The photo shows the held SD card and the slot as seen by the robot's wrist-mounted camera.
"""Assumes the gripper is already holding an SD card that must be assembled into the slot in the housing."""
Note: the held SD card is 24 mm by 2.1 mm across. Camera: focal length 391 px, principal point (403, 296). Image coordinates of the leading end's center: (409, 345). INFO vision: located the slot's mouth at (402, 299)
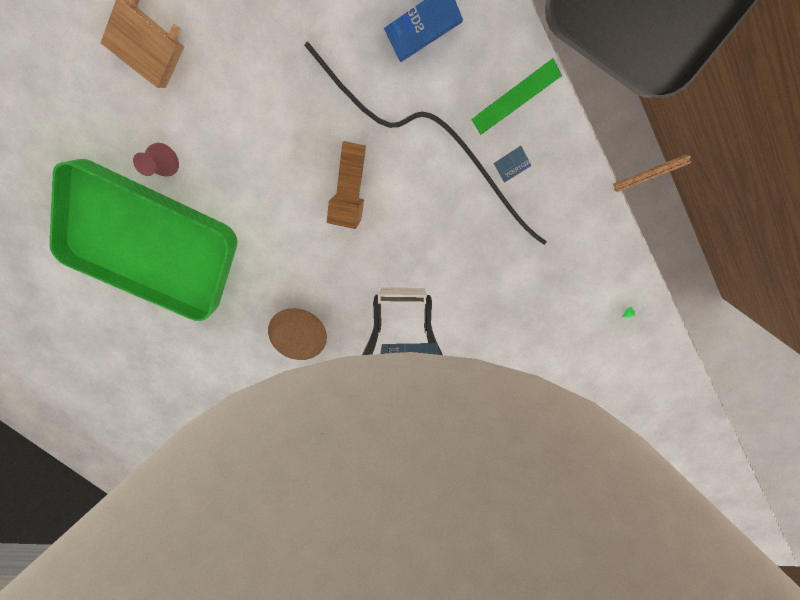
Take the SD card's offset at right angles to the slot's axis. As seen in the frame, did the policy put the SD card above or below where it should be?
Below
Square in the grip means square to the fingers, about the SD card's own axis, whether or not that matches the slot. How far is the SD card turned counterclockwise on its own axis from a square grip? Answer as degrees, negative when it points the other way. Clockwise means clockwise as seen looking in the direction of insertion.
2
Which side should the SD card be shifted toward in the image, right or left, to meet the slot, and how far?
Left, 4.6 mm
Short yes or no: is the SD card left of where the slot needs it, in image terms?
No
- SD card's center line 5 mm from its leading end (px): (409, 349)
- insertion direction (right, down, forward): [0.02, -0.20, 0.98]
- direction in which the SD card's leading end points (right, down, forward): [0.00, -0.20, 0.98]
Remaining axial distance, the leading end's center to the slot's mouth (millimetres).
Can't tell exactly when looking along the axis: roughly 41 to 64 mm. A look from the side would settle it.
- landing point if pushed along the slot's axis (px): (410, 316)
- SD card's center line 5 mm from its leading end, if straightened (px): (409, 349)
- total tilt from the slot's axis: 1°
